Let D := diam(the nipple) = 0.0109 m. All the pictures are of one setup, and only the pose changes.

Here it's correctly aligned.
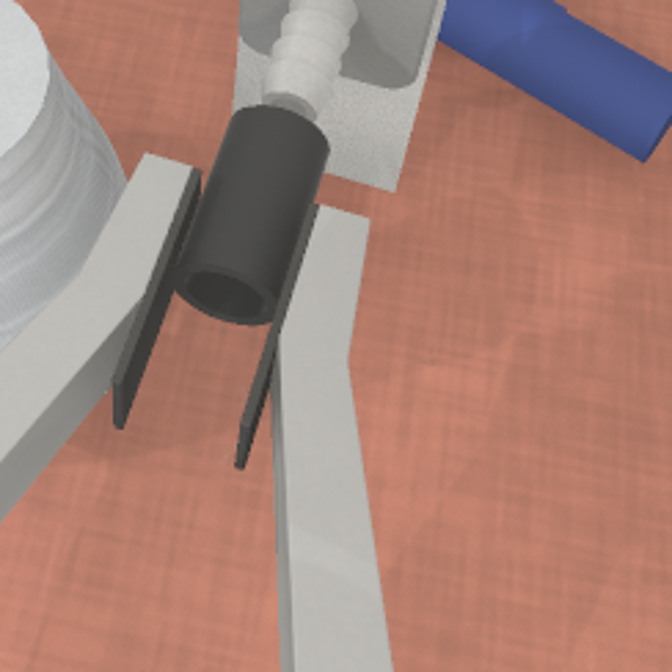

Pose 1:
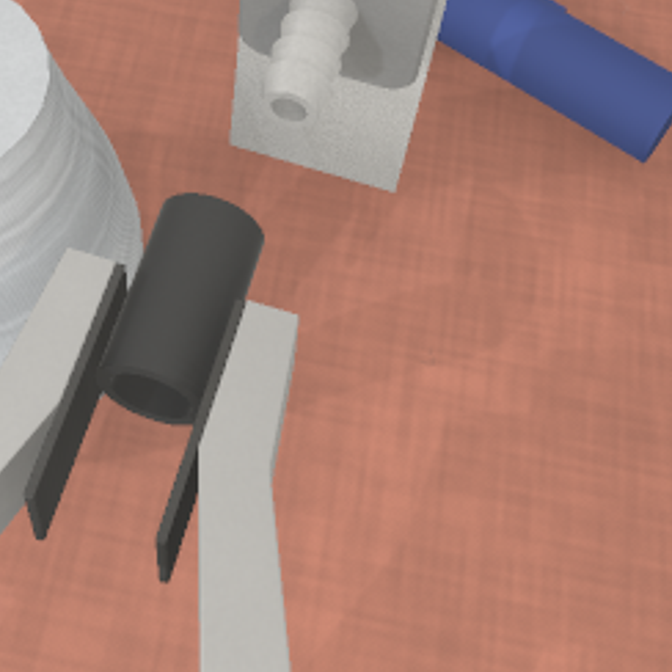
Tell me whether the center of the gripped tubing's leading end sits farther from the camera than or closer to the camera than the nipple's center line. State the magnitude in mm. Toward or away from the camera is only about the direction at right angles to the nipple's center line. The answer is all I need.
farther, 2.6 mm
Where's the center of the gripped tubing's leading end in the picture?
(213, 223)
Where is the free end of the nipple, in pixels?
(288, 109)

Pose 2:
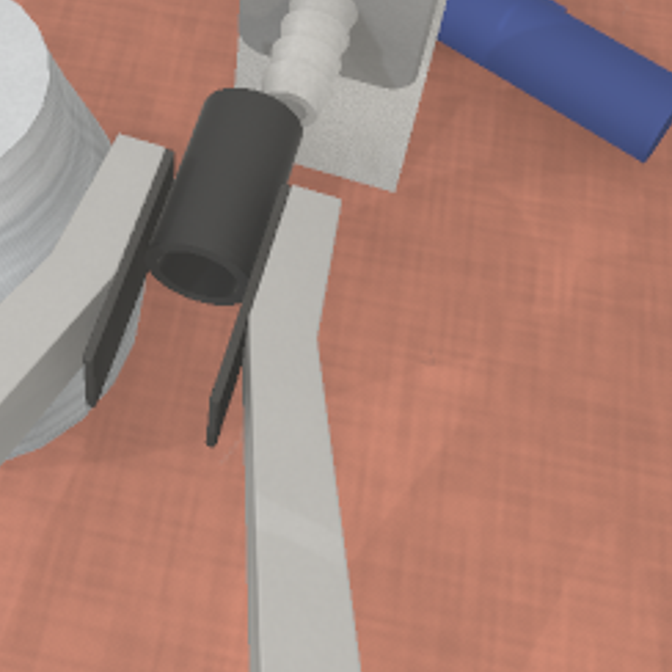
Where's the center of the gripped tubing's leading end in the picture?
(253, 119)
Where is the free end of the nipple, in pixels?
(288, 109)

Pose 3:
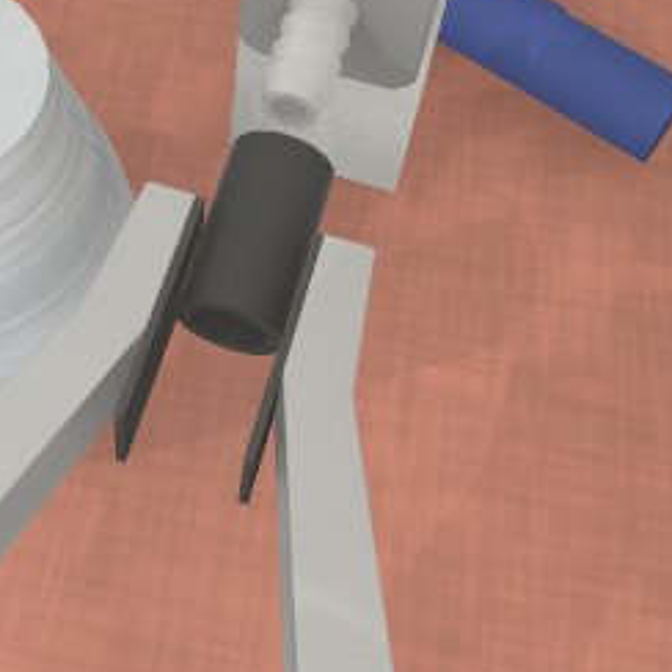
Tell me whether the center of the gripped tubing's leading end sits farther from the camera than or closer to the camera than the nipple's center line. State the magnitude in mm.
closer, 0.2 mm
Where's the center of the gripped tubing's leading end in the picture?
(283, 159)
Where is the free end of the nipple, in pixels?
(288, 109)

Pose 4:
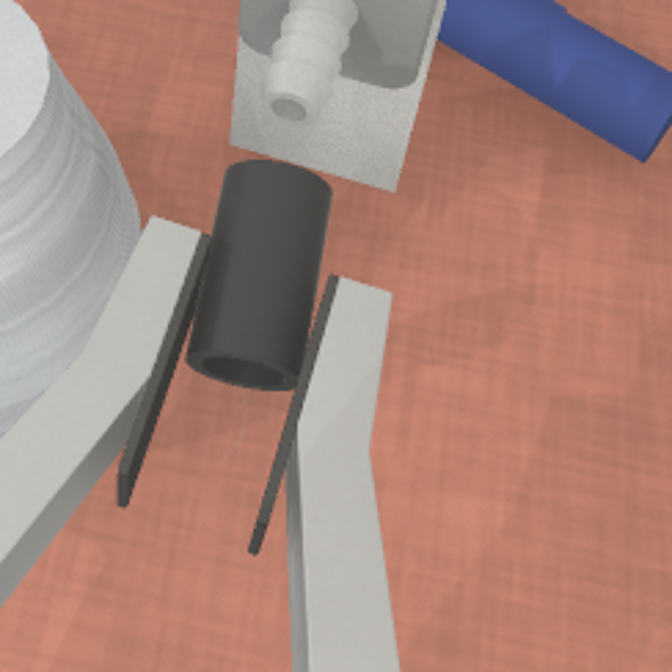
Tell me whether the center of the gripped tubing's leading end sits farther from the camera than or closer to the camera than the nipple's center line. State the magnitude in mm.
closer, 4.4 mm
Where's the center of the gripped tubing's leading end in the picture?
(278, 182)
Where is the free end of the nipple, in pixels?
(288, 109)

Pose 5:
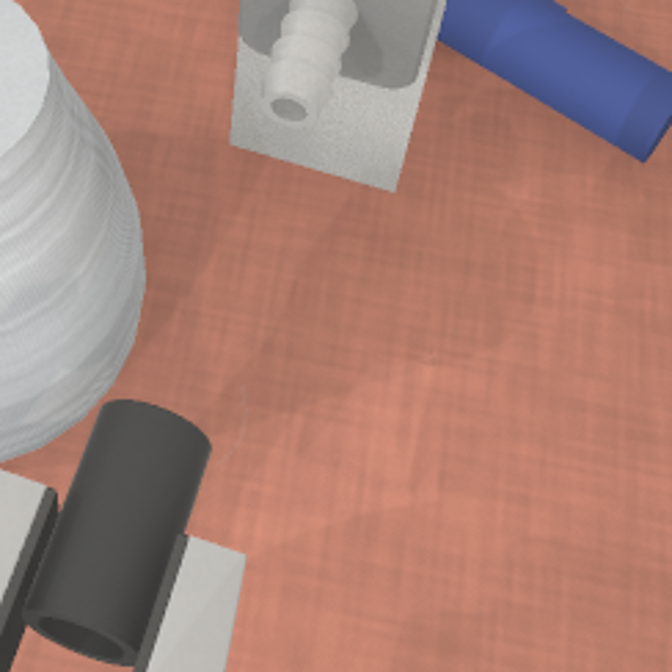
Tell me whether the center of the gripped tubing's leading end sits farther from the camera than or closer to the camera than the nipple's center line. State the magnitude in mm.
farther, 4.1 mm
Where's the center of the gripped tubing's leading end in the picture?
(156, 428)
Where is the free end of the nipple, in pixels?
(288, 109)
